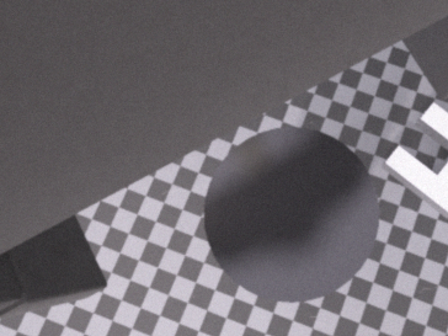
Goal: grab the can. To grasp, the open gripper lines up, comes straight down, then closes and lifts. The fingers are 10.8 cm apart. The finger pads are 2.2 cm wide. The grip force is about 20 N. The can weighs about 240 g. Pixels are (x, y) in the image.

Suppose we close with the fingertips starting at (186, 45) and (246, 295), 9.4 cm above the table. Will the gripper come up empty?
Yes
